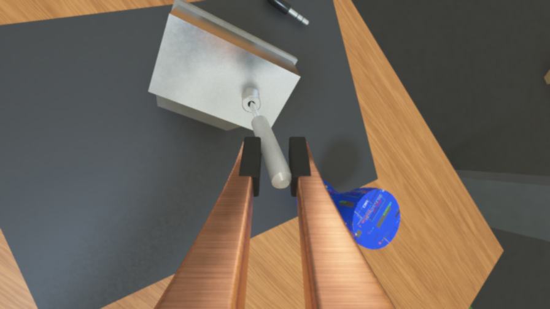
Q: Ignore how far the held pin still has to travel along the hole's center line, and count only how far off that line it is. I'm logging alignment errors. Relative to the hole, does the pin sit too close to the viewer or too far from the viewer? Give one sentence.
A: It sits too close to the viewer.

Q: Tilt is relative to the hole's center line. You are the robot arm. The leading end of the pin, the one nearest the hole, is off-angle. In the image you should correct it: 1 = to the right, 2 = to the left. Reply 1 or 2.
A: 1

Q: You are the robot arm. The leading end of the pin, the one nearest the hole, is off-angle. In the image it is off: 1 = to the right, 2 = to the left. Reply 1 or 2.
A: 2
